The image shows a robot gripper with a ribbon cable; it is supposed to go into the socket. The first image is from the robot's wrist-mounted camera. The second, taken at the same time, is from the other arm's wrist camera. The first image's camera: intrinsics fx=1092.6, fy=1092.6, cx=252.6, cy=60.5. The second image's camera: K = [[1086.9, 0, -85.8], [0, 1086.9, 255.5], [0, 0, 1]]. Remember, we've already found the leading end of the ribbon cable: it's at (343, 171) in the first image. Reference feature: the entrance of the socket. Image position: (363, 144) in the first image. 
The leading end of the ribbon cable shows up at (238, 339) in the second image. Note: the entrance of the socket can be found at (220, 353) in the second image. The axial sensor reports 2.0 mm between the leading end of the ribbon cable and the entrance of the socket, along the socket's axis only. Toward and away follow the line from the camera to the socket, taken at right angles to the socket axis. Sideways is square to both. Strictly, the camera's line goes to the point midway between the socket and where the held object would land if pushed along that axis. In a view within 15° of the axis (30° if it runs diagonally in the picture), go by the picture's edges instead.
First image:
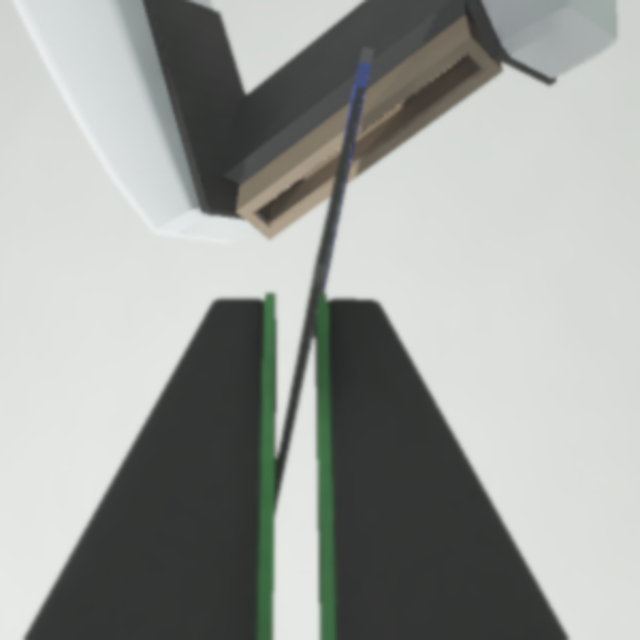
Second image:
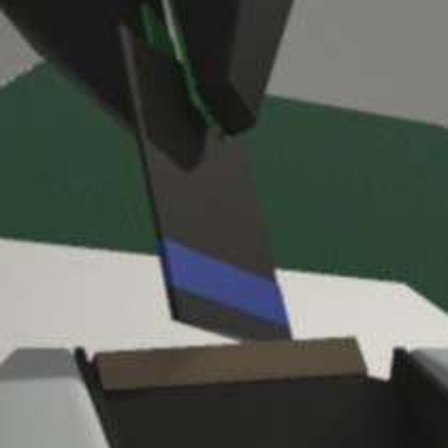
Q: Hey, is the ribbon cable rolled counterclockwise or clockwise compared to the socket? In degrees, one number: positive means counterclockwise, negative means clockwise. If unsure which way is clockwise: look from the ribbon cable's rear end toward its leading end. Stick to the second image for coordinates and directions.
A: +39
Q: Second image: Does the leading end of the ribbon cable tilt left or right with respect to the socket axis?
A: left
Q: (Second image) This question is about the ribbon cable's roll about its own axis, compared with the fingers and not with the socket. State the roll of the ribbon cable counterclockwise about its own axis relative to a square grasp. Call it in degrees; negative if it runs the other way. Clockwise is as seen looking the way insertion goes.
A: -9
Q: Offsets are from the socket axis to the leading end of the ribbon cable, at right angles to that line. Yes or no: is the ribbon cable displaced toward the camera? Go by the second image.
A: No
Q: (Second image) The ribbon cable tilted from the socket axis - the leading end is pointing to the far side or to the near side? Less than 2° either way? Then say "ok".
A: far side
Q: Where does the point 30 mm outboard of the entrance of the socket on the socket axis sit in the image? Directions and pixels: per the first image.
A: (370, 340)
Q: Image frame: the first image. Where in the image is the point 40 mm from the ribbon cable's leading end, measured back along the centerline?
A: (288, 422)
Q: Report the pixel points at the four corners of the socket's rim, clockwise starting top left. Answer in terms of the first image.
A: (255, 212), (467, 55), (481, 70), (269, 225)
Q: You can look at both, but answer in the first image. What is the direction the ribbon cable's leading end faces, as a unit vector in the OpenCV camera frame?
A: [0.18, -0.37, 0.91]
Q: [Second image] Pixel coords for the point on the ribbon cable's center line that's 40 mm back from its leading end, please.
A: (178, 66)
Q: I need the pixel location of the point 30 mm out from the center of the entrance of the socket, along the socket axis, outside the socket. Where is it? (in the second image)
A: (163, 159)
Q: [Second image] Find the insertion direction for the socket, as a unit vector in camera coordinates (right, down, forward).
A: [0.11, 0.84, -0.52]
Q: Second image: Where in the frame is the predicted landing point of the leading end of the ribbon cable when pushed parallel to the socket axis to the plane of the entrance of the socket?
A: (243, 353)
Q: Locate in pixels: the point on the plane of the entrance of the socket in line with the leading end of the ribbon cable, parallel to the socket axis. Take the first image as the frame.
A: (343, 161)
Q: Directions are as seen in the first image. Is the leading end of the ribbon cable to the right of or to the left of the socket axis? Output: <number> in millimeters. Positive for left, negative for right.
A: +2.2
